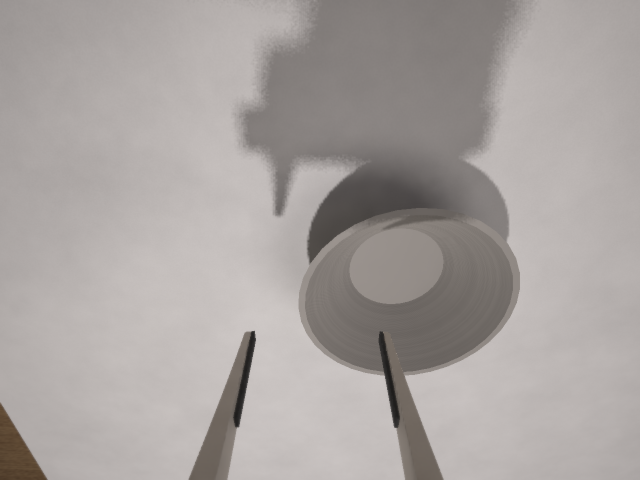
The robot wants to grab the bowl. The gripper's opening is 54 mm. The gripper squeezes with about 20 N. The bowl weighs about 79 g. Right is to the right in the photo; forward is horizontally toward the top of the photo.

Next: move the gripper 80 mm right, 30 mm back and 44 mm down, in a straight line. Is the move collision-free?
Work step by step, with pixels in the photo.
Path of the gripper's tip: [317, 335] to [454, 315]
Height above the table: 70 mm to 25 mm
After 80 mm, a finger hits the bowl at [489, 321].
Answer: No

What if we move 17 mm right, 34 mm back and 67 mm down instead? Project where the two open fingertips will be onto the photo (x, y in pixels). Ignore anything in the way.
[303, 294] and [386, 295]

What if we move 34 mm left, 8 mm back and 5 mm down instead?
[186, 339] and [303, 340]

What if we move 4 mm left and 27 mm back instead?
[251, 375] and [364, 376]

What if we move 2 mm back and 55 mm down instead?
[270, 264] and [365, 264]

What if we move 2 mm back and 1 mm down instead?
[256, 335] and [378, 336]

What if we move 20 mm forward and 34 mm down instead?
[262, 254] and [372, 255]

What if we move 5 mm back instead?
[256, 343] and [377, 343]
